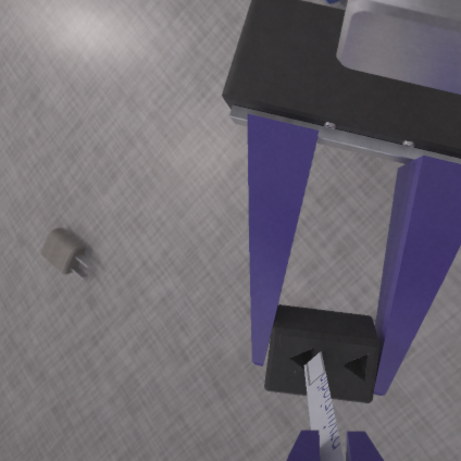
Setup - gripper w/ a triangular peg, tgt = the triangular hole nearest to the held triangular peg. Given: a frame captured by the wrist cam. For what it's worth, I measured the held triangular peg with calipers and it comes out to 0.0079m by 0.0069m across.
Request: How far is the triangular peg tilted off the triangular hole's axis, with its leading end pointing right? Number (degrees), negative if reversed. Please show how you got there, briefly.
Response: Leading end at (316, 363)
30 mm back along its center line: (326, 419)
If it were straight, that would be at (317, 431)
The difference has a component of 8.9 px right
At about 3.51 px/mm, that's 8.9 / 3.51 = 2.5 mm
Its rear end leans asin(2.5 / 30) = 5° that way, so its leading end points left
=> -5

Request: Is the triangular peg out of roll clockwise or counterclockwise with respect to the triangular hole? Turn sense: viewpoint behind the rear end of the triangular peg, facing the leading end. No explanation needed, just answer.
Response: counterclockwise

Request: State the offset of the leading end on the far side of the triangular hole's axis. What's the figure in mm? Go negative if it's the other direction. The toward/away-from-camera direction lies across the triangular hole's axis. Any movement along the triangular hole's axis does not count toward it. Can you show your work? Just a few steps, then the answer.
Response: Leading end at (316, 363), triangular hole at (305, 360)
Gap along the axis ≈ 0.8 mm
Pushed straight in, it lands at (316, 362)
Its miss has a component of 1.5 px away from the camera
Scale that way ≈ 2.74 px/mm
Offset = 1.5 / 2.74 = 0.5 mm
=> 0.5

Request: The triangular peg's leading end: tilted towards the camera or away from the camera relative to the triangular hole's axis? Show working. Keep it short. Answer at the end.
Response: If it were straight, the triangular peg would be seen about 33° from end-on
It's seen about 27° from end-on
Its rear end leans 33 - 27 = 6° towards the camera, so its leading end points away from the camera
=> away

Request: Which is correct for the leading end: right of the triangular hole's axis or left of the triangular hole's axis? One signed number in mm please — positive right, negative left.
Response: 4.1

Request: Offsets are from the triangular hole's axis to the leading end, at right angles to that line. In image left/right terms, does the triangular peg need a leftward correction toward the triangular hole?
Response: Yes

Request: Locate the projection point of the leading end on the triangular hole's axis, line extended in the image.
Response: (305, 361)
